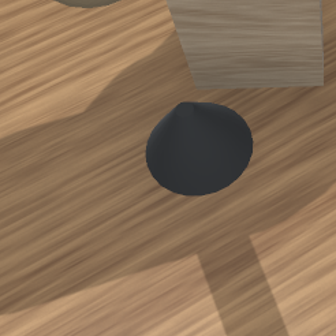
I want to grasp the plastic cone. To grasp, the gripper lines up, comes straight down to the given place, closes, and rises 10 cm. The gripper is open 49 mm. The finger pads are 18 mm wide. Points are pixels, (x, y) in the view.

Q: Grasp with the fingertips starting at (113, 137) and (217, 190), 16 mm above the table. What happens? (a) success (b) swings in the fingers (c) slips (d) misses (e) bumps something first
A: c
